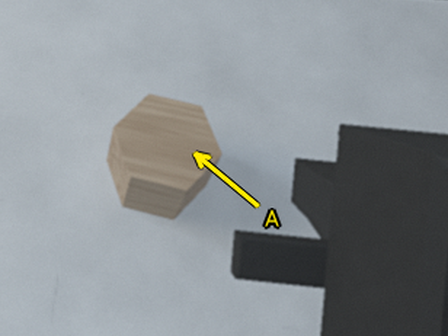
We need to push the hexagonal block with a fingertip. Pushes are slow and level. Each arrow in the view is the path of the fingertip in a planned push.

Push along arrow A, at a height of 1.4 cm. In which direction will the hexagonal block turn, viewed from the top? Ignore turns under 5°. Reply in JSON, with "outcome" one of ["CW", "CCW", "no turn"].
{"outcome": "CCW"}
